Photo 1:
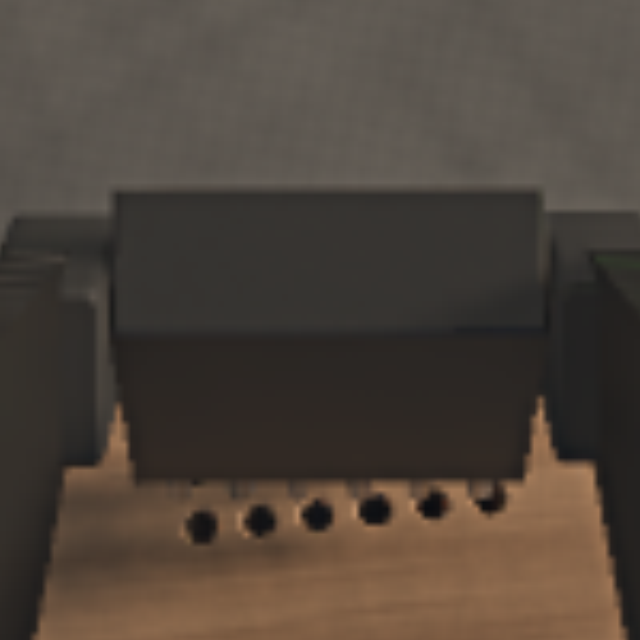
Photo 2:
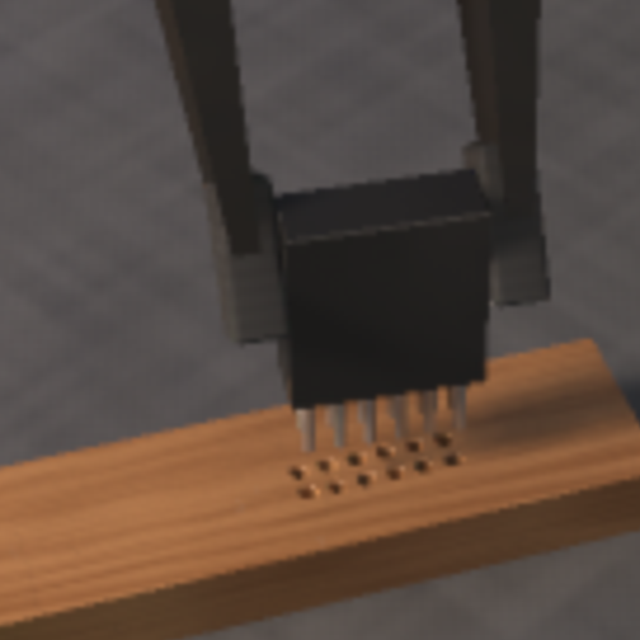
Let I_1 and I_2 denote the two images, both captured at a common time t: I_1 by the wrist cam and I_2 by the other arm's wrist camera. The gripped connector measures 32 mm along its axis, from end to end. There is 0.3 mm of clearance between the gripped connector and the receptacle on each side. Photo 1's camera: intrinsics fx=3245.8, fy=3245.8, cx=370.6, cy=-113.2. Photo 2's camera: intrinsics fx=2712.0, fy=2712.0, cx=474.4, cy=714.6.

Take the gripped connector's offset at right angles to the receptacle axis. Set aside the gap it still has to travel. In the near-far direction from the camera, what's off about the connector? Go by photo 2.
It's too far from the camera.

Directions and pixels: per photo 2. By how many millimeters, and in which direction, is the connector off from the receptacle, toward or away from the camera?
1 mm away from the camera

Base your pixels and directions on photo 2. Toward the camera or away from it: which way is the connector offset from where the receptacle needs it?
Away

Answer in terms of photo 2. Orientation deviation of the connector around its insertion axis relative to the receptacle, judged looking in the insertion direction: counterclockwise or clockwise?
clockwise

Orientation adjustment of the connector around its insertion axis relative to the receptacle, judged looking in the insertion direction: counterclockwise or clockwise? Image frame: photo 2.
counterclockwise

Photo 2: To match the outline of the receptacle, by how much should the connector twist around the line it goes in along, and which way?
Anticlockwise, 5°.

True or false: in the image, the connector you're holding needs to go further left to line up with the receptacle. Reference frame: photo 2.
True

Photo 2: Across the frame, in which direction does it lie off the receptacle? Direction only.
right
